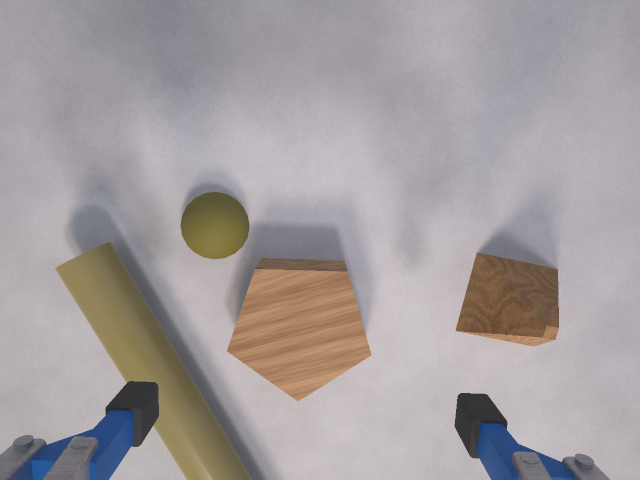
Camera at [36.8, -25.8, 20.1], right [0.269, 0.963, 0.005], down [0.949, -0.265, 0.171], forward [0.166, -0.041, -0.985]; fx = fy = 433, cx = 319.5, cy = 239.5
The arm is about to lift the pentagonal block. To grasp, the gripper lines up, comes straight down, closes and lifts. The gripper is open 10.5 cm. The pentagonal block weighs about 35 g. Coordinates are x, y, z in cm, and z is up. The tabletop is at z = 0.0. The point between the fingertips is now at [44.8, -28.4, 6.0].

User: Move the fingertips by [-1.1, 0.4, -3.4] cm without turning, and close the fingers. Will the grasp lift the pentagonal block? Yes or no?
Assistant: No

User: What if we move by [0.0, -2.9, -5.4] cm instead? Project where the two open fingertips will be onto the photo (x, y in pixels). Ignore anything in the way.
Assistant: [142, 354] and [361, 362]

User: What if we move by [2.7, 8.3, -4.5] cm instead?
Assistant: [386, 353] and [614, 361]

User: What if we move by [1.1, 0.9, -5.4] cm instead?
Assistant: [226, 356] and [444, 364]

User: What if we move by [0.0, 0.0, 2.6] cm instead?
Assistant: [127, 446] and [482, 458]
